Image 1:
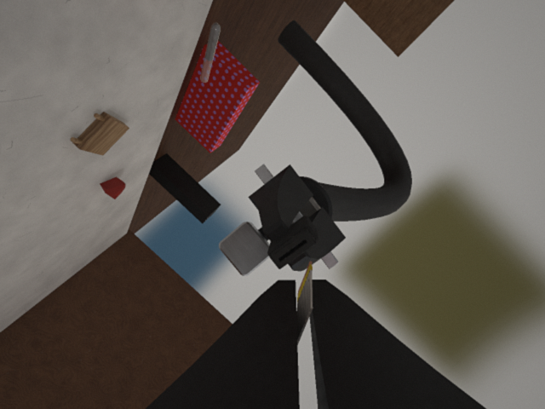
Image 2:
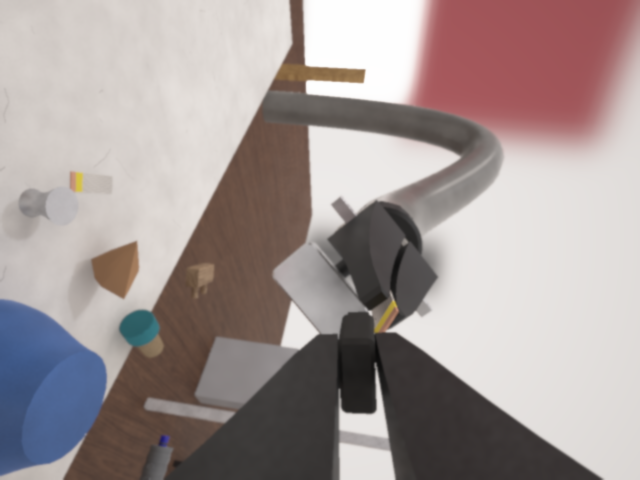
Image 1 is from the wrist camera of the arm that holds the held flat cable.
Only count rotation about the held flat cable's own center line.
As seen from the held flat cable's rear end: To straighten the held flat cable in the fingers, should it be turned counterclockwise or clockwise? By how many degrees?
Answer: Counterclockwise, 22°

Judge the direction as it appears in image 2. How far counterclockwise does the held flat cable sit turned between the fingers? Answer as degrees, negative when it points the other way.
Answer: 22

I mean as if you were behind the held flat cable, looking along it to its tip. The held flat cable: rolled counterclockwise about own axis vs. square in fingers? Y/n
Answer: No

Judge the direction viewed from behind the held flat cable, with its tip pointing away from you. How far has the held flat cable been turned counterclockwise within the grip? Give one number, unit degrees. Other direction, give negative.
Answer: -22
